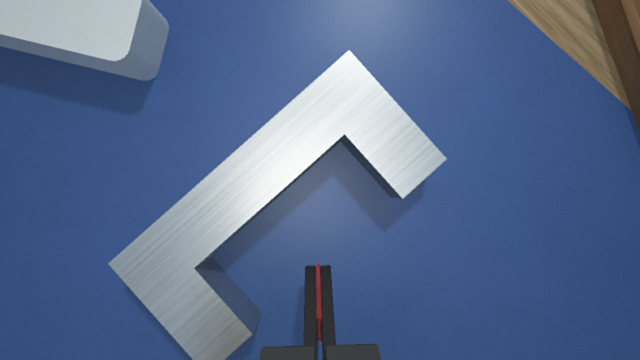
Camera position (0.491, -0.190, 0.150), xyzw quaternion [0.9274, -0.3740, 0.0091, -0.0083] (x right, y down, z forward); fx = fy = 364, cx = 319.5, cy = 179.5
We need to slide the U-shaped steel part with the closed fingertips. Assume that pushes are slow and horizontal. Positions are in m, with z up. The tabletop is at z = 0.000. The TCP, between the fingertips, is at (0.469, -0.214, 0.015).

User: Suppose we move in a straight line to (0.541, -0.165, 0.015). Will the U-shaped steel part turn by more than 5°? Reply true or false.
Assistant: true
